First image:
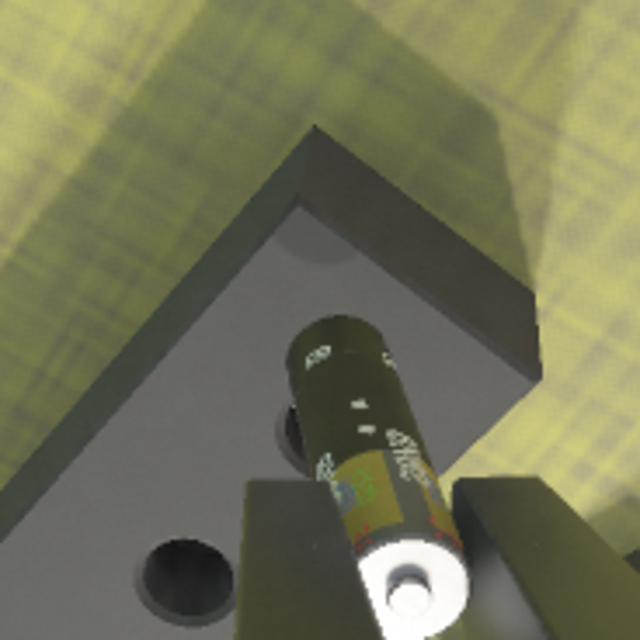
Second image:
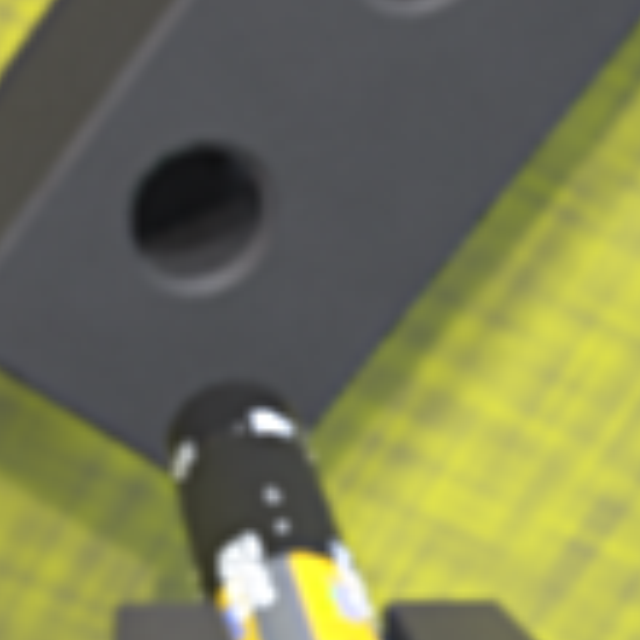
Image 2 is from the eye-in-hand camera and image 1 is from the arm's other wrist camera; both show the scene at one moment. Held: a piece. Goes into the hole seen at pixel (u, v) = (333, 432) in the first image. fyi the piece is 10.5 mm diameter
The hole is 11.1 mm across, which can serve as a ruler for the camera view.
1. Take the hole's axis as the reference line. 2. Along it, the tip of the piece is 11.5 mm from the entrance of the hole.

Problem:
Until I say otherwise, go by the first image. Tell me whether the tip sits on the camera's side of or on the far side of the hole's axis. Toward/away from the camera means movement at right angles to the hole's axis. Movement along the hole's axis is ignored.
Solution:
camera's side
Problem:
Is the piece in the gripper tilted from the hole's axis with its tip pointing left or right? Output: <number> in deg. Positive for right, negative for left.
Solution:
-11
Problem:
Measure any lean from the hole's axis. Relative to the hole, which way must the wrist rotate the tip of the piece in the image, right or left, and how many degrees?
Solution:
Right, 11 degrees
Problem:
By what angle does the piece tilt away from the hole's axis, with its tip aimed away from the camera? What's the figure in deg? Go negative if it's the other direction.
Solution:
1
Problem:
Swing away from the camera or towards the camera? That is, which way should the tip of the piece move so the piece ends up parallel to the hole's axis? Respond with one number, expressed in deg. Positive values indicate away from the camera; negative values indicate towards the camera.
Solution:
-1
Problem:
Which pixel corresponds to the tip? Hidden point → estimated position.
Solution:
(336, 360)
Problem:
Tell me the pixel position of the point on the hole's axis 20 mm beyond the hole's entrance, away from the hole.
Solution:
(321, 522)
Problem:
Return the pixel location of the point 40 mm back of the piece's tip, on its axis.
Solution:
(399, 565)
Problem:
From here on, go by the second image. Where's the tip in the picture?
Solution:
(232, 439)
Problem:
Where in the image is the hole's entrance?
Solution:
(200, 218)
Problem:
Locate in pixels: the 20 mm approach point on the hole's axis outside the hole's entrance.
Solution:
(283, 305)
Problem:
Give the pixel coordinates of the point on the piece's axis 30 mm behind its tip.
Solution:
(290, 627)
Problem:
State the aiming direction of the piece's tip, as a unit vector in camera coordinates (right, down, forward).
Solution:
[0.06, -0.45, 0.89]
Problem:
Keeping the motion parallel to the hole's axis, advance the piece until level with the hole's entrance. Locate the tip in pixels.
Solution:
(189, 384)
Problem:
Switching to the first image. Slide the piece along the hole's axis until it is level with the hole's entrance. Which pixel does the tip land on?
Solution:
(343, 315)
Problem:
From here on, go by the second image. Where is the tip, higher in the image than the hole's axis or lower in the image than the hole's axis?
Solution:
lower
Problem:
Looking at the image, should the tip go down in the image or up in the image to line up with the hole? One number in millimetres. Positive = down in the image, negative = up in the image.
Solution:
-14.4
